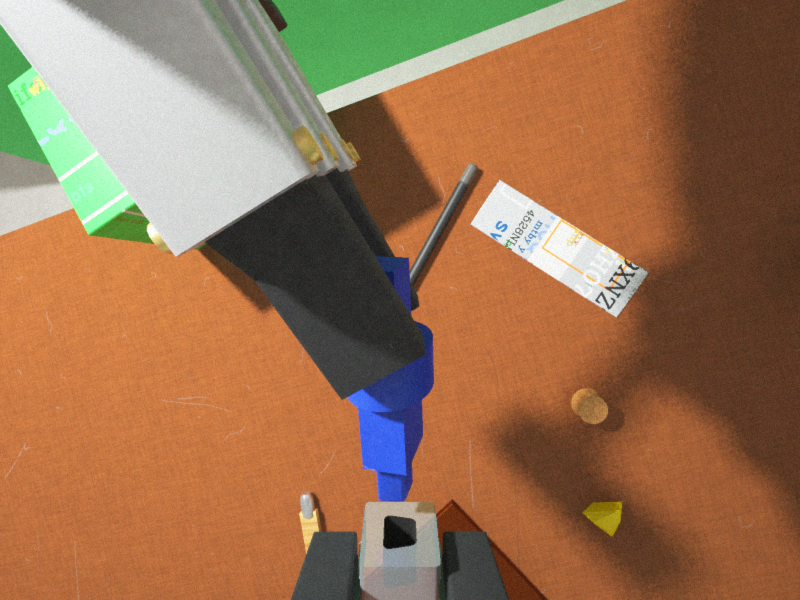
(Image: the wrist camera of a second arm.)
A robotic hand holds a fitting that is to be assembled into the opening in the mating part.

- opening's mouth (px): (400, 531)
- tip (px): (396, 489)
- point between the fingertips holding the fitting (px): (385, 338)
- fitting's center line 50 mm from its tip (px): (384, 266)
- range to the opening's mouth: 11.5 cm
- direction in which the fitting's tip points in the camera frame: [0.04, 0.95, 0.32]
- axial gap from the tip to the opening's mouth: 6.4 mm

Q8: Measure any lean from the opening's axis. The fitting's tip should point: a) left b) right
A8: a

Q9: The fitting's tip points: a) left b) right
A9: b

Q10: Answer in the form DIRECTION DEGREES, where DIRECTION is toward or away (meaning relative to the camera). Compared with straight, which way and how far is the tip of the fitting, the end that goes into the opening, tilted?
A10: away 3

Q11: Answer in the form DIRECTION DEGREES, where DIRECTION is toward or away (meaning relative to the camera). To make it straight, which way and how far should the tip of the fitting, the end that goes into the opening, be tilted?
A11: toward 3

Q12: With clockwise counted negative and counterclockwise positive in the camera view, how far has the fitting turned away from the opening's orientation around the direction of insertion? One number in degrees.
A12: -16°

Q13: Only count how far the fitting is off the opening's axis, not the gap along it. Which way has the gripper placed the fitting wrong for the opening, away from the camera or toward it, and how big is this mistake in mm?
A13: Away from the camera, 5.2 mm.

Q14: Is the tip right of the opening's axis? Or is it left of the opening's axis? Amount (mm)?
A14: left, 0.7 mm

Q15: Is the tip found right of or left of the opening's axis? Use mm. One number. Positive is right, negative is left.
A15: -0.7
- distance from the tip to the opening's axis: 5.2 mm
